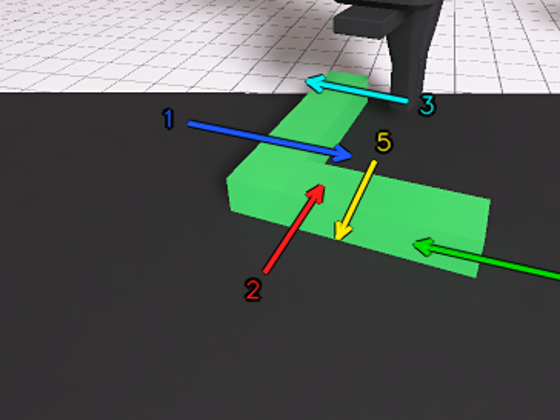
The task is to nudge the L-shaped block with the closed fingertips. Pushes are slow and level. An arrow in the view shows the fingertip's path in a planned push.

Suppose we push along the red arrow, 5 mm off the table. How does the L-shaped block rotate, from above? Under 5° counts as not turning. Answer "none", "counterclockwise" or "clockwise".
none

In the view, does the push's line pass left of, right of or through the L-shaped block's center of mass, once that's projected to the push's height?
Through it

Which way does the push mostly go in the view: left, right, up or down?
up
